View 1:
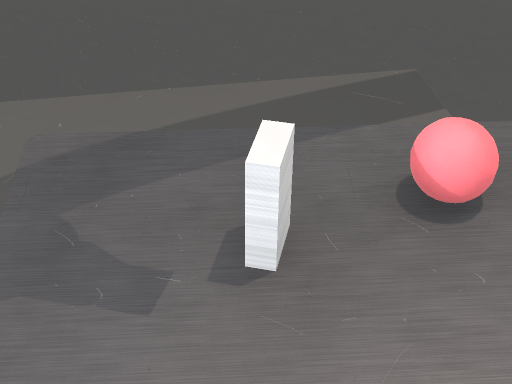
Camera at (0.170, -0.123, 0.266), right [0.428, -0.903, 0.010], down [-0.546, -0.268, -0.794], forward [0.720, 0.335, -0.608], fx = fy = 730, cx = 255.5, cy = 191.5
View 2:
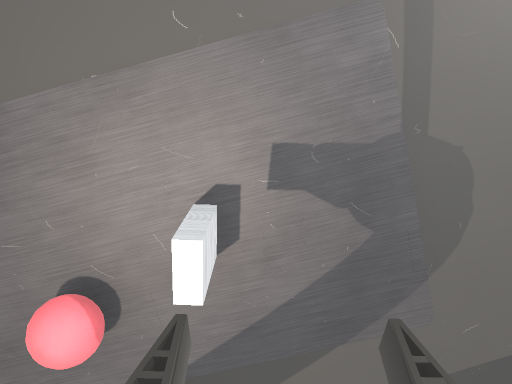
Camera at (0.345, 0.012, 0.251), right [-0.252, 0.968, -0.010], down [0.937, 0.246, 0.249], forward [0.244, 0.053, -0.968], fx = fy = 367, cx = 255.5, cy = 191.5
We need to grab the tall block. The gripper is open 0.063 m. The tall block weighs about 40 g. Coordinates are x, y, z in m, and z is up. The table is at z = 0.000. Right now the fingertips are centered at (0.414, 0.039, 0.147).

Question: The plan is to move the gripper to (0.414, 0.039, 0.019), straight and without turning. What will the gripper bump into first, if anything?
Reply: The tall block

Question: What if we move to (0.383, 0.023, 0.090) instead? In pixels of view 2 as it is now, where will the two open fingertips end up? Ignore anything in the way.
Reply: (192, 186) and (332, 189)

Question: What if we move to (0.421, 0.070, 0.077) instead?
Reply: (269, 271) and (390, 274)

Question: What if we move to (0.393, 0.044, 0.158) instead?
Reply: (213, 295) and (437, 300)

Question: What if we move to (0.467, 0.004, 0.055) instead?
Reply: (142, 297) and (247, 300)
